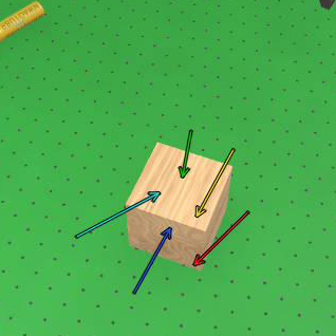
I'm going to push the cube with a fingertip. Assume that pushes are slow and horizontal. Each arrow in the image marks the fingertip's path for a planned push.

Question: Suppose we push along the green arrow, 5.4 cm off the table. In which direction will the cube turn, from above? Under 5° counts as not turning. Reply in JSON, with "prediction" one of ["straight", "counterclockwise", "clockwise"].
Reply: {"prediction": "straight"}
